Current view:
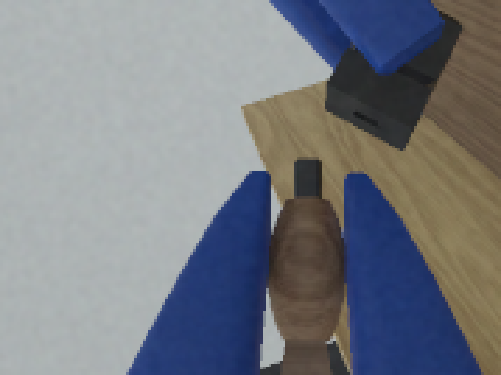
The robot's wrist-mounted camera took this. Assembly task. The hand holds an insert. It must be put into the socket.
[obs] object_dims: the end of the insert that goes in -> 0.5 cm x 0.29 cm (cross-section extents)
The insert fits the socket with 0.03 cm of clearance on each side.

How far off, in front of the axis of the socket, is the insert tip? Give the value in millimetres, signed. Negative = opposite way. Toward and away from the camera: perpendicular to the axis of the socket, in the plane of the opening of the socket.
1
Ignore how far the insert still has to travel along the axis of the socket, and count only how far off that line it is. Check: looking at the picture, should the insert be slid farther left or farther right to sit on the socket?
Farther right
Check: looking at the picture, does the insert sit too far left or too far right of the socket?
Too far left
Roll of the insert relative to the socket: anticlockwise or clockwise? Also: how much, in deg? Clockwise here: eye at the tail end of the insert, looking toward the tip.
Hard to tell from this view: probably between 34° clockwise and 13° anticlockwise. A closer look or another angle would help.
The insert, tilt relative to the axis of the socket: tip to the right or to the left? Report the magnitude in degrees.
Left, 28°
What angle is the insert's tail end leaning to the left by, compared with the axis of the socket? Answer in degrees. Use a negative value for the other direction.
-28
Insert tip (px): (308, 159)
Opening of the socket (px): (366, 118)
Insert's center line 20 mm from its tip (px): (306, 281)
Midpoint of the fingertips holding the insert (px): (307, 205)
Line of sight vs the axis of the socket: 73°
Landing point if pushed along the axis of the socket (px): (339, 102)
